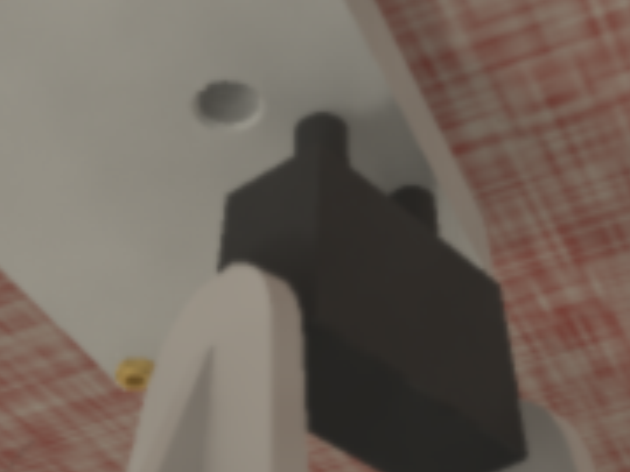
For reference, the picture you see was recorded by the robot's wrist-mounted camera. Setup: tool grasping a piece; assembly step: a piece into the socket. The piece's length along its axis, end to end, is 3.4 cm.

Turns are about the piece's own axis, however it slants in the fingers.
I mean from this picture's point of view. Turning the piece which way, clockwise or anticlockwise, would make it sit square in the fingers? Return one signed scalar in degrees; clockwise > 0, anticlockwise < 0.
-8.7
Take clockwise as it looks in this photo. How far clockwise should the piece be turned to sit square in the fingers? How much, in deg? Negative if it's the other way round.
-8.7
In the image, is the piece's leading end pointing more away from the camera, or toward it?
Away
